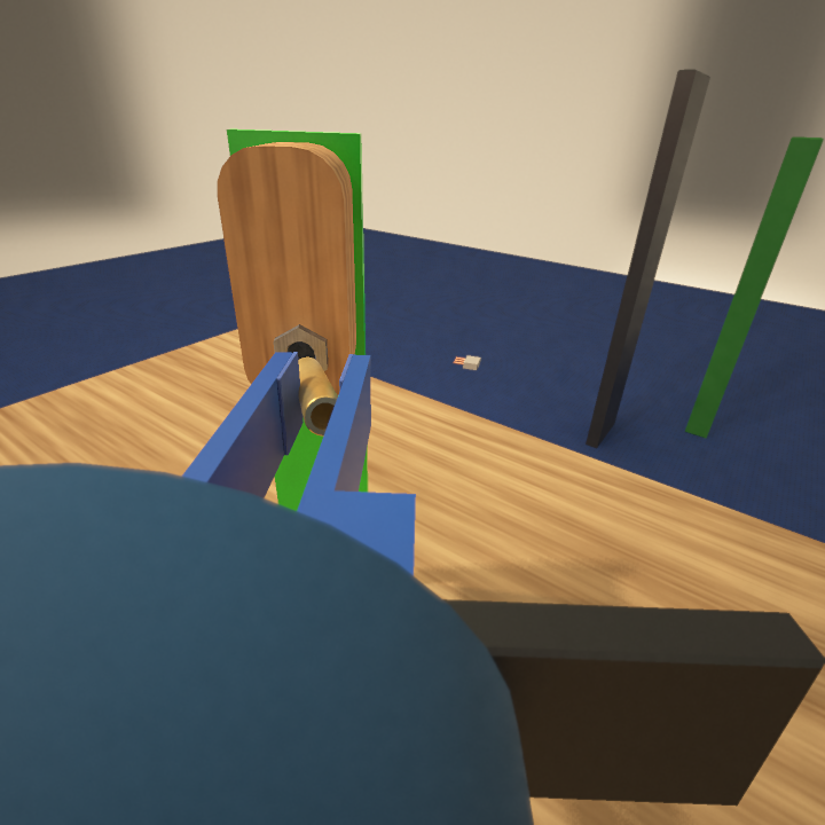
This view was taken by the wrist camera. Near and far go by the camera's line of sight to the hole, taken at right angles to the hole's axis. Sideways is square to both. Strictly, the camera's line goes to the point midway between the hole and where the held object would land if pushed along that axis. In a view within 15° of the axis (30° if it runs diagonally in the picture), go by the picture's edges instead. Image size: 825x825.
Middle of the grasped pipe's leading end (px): [307, 371]
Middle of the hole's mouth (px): [300, 355]
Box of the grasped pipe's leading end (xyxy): [292, 357, 321, 385]
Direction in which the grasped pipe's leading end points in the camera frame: [-0.27, -0.26, 0.93]
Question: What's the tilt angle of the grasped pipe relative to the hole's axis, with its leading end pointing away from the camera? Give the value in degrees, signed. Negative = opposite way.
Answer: +19.7
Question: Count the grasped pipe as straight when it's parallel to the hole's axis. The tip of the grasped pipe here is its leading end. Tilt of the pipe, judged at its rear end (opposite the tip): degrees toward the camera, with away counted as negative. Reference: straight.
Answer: 19.7°
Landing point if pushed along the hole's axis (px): [312, 357]
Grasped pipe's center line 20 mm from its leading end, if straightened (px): [294, 405]
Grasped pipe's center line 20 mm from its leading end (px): [313, 385]
